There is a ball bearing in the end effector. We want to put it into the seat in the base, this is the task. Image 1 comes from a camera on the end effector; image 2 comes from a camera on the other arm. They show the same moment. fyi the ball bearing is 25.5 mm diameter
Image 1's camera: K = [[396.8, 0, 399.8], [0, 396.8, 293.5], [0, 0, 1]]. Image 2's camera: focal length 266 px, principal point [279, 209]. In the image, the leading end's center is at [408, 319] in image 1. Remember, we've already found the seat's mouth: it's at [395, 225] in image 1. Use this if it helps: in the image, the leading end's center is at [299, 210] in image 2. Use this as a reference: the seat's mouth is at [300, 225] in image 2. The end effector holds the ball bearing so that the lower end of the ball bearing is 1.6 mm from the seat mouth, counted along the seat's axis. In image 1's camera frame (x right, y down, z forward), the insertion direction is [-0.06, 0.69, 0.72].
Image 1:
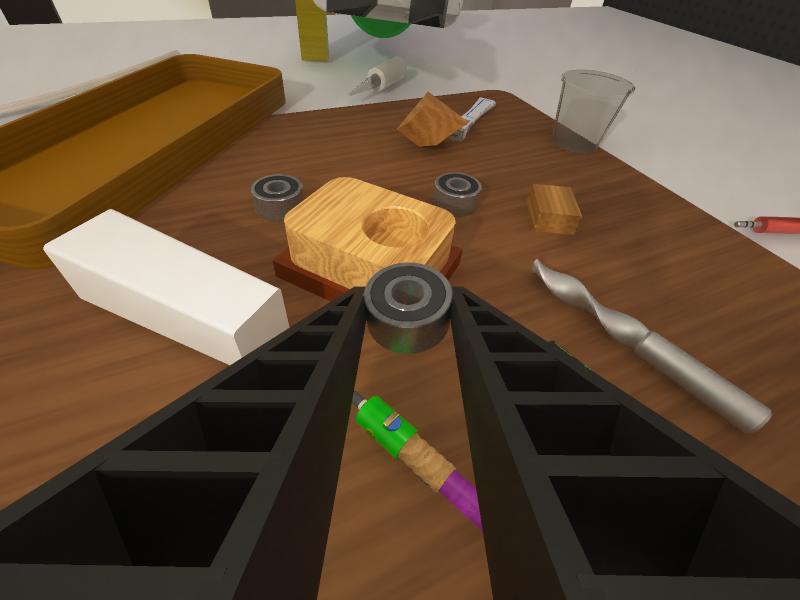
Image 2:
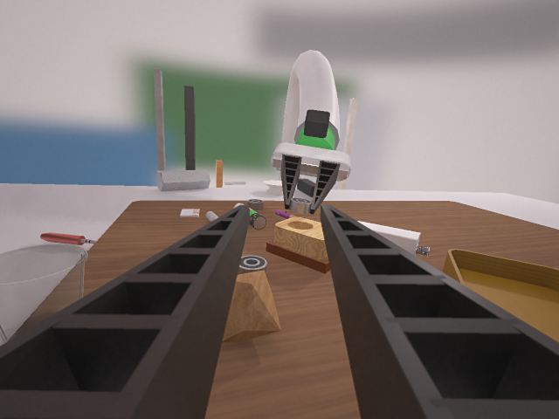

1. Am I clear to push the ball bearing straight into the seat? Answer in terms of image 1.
Not yet. Swing the ball bearing's rear end 4° right, pivoting on its leading end. Shift the ball bearing 7.0 mm left and 49.6 mm away from the camera. Then push it straight in.
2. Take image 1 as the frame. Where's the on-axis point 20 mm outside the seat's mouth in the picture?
[398, 180]
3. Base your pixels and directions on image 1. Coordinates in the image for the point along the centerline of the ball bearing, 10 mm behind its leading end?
[408, 297]
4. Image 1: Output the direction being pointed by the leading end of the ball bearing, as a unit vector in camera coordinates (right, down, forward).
[0.02, 0.68, 0.74]
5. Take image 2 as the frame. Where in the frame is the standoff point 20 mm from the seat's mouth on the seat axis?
[302, 205]
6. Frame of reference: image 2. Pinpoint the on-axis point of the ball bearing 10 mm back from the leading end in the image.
[301, 202]
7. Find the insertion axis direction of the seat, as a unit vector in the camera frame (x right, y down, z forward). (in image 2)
[-0.07, 0.96, 0.26]
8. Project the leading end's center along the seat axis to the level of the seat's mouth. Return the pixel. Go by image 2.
[299, 211]
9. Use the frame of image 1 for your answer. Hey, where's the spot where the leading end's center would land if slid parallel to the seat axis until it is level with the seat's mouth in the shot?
[407, 322]
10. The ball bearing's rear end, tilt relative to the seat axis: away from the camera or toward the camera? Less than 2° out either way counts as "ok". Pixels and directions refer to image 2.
ok
